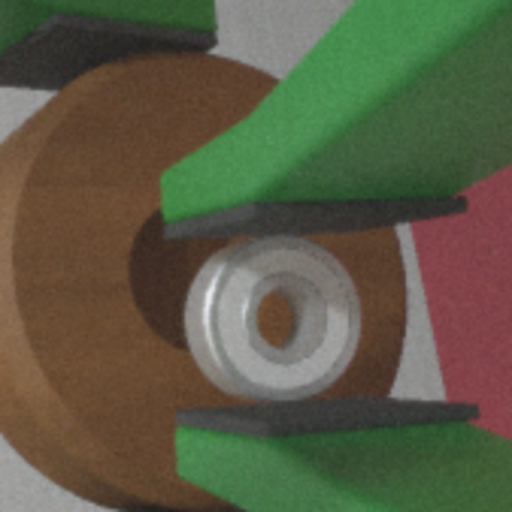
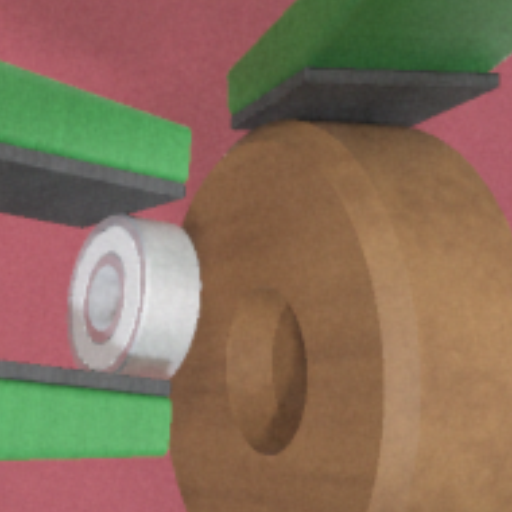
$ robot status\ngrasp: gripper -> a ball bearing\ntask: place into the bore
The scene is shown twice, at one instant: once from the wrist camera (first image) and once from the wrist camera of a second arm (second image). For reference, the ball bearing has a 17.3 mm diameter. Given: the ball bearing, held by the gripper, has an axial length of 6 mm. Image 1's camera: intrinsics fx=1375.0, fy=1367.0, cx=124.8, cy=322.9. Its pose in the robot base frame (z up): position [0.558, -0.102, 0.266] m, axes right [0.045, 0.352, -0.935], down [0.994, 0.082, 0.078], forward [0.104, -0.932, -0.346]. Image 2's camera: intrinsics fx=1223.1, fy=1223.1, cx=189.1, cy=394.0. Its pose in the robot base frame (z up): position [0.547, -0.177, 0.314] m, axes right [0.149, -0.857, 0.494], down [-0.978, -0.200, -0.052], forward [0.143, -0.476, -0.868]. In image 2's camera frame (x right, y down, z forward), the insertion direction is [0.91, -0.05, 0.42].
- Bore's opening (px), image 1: (200, 276)
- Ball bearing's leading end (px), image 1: (262, 319)
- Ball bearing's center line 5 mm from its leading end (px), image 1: (282, 318)
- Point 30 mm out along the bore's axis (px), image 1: (345, 214)
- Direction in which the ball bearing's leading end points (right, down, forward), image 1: [-0.30, 0.02, 0.95]
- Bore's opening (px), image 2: (264, 371)
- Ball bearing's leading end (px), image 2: (154, 306)
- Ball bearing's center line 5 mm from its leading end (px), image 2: (112, 299)
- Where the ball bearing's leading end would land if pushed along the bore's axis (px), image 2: (260, 304)
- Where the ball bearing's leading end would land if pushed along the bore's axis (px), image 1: (207, 338)

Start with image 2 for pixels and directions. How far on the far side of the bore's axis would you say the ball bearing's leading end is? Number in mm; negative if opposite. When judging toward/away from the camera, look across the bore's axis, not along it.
0.3

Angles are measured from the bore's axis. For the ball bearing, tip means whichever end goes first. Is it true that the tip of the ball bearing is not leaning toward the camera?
Yes

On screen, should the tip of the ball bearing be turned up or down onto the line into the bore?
up

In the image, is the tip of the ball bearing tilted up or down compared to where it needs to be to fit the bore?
down

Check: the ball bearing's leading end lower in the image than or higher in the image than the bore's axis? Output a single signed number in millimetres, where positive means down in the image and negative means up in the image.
-7.2

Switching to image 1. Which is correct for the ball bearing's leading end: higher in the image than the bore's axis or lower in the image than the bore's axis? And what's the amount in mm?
Lower, 6.9 mm

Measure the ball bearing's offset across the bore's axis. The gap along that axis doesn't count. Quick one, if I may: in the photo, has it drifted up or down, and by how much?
Down, 6.9 mm
